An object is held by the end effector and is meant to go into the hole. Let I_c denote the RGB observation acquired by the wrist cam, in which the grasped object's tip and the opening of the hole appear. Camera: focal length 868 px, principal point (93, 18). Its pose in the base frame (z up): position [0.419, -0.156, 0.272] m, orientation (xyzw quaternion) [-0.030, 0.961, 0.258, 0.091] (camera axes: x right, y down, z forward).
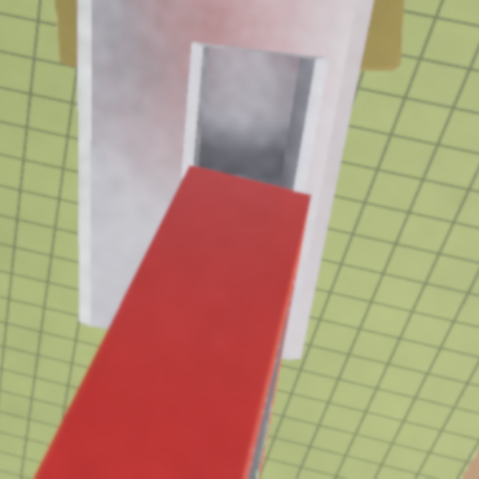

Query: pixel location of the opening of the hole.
(243, 179)
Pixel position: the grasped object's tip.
(229, 317)
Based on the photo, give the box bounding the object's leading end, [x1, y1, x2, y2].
[164, 167, 307, 452]
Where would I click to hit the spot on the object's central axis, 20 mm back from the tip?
(189, 441)
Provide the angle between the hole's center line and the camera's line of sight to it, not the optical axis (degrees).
42°
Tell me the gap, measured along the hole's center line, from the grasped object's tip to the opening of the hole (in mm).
23 mm
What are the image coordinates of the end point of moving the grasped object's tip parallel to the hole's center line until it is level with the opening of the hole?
(239, 193)
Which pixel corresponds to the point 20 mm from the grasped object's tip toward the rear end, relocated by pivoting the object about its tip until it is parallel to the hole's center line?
(217, 467)
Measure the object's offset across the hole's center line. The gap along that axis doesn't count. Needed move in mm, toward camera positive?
3 mm
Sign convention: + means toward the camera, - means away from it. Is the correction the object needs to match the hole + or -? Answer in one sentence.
The correction is +.
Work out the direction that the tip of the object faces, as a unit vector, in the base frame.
[-0.17, 0.12, -0.98]
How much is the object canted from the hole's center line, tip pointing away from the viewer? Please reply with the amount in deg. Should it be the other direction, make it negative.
9
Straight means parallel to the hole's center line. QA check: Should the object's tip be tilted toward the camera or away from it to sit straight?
The tip should be tilted 9° toward the camera.
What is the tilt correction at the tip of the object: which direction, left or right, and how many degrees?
Left, 9°
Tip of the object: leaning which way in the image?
Right
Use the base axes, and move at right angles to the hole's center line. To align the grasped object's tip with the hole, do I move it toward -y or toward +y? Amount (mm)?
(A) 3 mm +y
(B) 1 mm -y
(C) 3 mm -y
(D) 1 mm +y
C
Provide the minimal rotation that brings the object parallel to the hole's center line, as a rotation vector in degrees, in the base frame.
[-8, -9, 0]
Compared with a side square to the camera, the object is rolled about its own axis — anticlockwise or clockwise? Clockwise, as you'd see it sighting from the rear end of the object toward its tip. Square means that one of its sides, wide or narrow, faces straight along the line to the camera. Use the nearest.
Anticlockwise
